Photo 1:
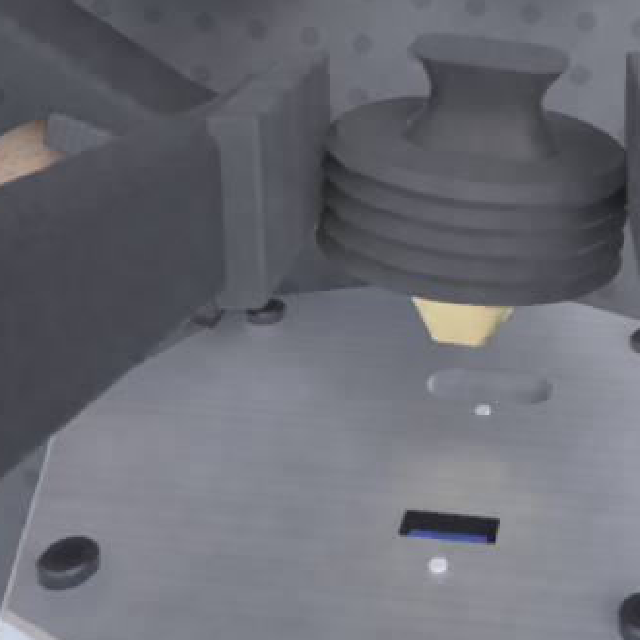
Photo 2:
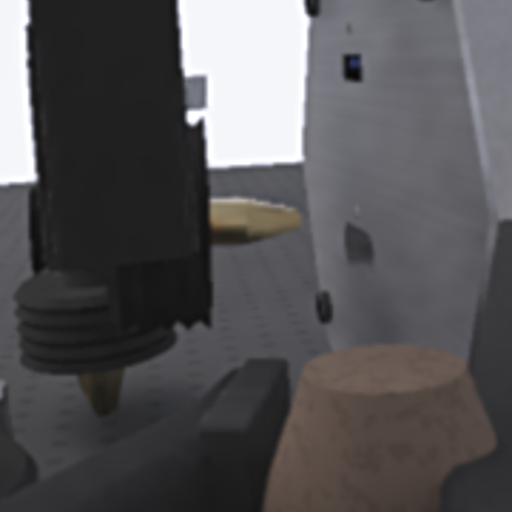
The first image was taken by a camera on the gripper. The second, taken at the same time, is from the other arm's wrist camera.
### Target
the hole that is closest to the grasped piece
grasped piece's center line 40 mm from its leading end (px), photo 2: (61, 228)
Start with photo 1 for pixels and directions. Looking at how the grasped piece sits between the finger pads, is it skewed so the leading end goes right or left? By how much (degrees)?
left, 7°
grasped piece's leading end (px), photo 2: (297, 219)
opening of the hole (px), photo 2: (358, 250)
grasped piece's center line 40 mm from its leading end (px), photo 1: (488, 80)
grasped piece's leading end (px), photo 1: (459, 338)
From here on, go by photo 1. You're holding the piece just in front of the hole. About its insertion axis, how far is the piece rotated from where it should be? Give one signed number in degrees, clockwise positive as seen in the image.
-5°
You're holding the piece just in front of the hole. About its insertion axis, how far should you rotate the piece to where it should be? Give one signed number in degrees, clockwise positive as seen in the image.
+5°
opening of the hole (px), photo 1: (490, 386)
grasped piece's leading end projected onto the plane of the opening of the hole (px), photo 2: (363, 213)
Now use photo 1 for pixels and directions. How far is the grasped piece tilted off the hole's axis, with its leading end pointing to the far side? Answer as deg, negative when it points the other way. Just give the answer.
3
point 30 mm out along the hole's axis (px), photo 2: (189, 265)
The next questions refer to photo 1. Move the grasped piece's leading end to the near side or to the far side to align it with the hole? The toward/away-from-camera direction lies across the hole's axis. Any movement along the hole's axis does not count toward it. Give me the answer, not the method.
far side
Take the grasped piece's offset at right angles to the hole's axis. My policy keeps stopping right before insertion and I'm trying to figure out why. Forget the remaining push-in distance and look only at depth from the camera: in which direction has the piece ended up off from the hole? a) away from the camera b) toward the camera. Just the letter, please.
b
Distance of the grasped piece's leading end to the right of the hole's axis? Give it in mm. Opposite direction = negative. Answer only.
-4.9
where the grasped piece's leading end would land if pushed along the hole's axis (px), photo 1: (457, 410)
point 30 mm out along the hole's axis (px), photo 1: (495, 203)
